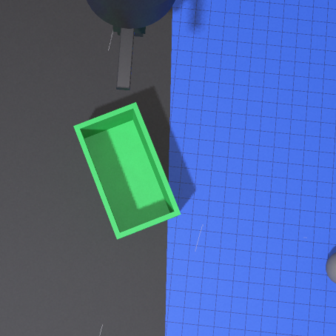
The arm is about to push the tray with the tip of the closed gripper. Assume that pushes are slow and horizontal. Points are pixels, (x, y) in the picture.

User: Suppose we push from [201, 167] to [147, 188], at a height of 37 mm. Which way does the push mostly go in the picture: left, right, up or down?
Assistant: left

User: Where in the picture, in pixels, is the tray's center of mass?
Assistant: [126, 173]

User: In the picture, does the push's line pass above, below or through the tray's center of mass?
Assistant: Below it

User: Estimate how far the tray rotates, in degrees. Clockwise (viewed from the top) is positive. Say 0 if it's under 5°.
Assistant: 21
